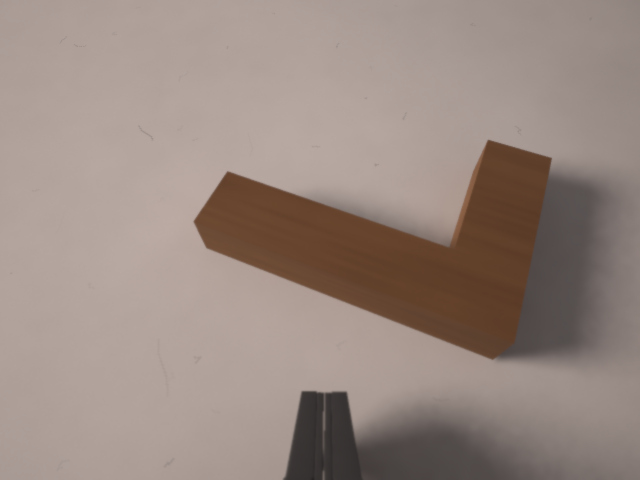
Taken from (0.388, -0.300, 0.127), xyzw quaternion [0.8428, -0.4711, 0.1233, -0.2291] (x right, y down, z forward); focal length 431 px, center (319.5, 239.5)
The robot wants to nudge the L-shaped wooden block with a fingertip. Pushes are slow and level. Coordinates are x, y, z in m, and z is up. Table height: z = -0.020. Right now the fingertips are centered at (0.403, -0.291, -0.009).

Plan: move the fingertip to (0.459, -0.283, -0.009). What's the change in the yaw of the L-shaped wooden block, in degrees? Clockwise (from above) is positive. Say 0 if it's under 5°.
0

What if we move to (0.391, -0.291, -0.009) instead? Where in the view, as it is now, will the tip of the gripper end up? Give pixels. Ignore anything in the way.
(303, 460)

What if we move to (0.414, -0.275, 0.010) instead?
(295, 345)
